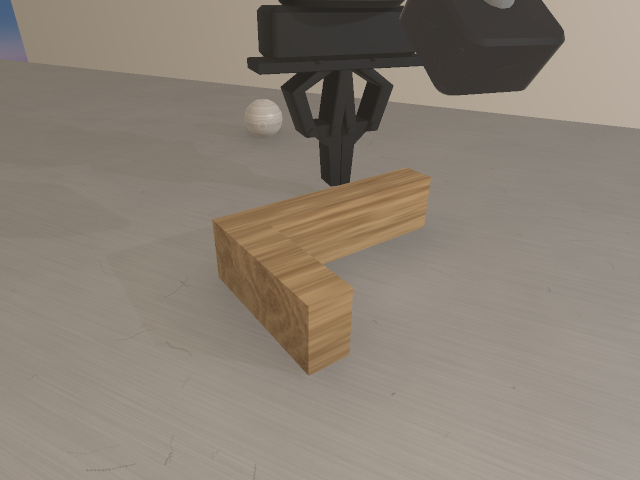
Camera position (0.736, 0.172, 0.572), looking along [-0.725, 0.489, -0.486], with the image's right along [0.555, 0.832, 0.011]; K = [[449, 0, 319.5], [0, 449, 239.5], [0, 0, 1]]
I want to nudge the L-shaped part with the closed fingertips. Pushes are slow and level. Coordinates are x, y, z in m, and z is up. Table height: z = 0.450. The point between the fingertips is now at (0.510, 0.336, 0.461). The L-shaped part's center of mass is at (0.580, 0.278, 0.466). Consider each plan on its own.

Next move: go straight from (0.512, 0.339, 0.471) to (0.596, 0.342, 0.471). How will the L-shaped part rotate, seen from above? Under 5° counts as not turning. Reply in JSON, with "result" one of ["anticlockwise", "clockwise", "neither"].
{"result": "clockwise"}

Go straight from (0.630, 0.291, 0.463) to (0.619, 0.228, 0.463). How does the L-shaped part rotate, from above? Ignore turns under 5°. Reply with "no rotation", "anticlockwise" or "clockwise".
clockwise

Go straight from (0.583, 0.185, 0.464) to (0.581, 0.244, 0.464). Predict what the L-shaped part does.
It slides along with almost no turn.

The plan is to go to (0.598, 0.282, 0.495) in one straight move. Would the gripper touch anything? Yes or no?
Yes

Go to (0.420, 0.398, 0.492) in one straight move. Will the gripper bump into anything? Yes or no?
No

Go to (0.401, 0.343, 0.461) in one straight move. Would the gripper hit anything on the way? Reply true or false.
false

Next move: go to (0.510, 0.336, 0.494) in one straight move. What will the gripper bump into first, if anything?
Nothing

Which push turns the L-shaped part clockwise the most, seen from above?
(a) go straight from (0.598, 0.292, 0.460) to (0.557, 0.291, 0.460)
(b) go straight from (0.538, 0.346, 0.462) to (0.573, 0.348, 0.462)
(b)
